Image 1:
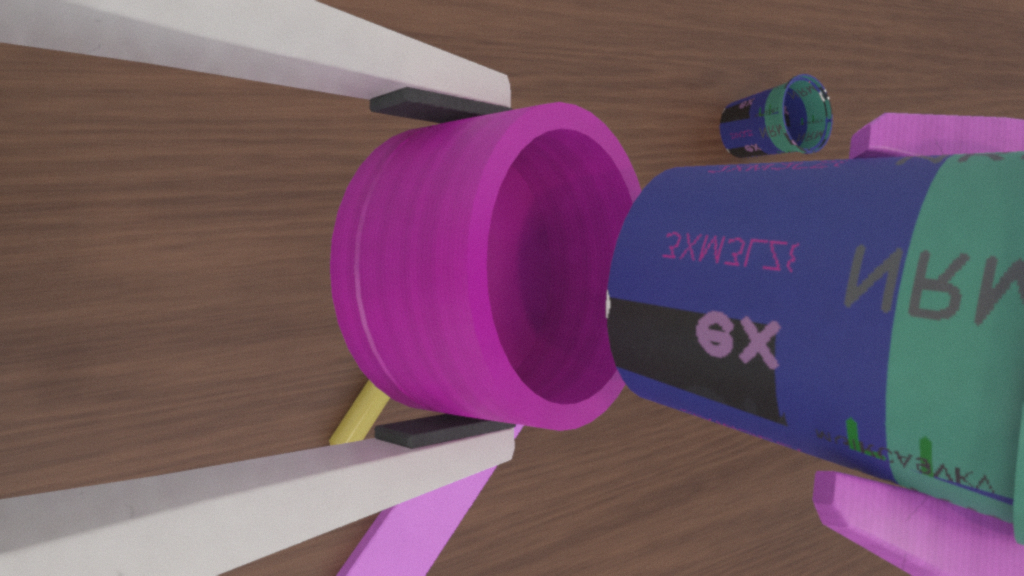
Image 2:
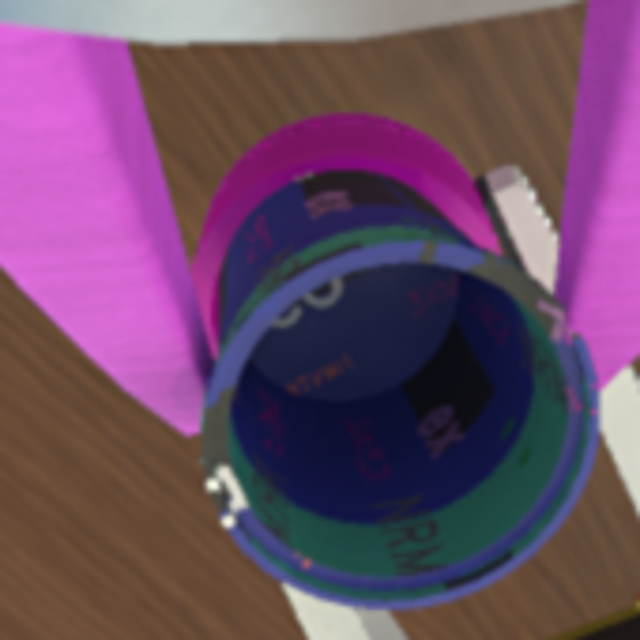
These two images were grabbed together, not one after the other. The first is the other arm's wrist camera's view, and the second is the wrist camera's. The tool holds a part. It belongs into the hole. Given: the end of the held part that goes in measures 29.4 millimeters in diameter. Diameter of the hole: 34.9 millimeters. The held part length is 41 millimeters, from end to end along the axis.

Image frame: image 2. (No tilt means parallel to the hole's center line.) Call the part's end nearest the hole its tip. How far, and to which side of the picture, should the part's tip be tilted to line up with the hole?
7.6° to the right
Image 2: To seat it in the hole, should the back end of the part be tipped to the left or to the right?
left
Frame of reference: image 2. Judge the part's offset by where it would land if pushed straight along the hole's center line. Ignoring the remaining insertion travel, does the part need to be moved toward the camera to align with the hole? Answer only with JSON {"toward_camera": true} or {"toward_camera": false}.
{"toward_camera": false}
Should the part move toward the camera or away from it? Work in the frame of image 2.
away
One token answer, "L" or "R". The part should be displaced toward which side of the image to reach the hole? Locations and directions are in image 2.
R
